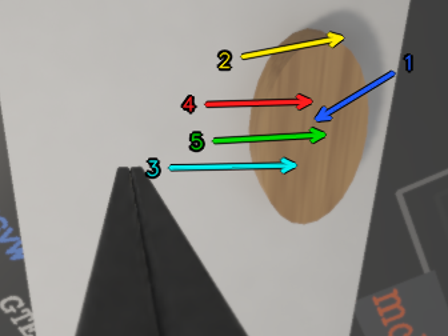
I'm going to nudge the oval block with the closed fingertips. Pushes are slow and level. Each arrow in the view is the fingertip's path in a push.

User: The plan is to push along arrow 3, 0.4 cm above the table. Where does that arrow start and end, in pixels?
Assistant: From [171, 167] to [293, 165]

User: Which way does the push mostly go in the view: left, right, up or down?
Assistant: right

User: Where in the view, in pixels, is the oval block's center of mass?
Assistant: [305, 131]

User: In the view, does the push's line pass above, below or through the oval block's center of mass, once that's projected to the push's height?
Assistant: Below it

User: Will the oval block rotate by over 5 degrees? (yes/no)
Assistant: yes
